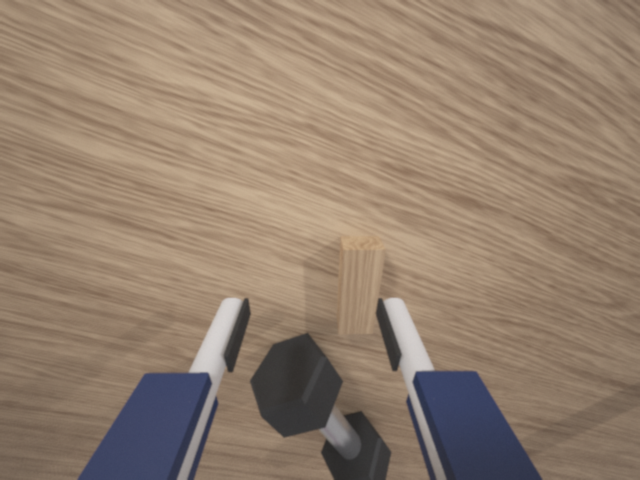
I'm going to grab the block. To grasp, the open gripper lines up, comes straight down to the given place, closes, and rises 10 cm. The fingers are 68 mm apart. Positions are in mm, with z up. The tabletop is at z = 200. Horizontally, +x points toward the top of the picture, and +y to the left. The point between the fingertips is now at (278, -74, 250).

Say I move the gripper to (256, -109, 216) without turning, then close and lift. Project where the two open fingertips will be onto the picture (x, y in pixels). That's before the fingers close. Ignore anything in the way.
(315, 293) and (411, 293)

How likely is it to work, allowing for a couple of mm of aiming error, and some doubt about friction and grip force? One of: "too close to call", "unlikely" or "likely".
too close to call
